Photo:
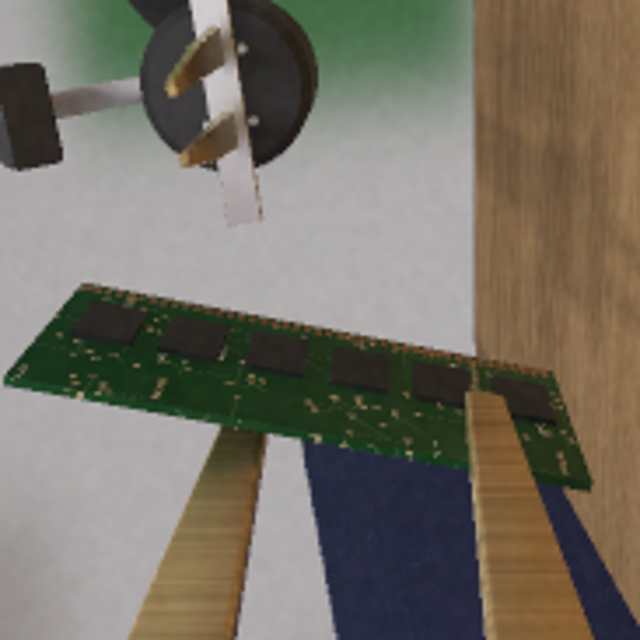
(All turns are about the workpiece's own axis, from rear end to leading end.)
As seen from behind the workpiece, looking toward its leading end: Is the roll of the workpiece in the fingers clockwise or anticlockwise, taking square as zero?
Clockwise
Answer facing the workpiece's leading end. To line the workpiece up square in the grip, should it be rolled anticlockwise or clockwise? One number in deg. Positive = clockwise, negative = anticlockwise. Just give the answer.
11.6
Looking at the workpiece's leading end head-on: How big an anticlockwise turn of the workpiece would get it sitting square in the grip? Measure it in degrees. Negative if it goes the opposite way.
-11.6
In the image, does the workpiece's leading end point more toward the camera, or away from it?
Away
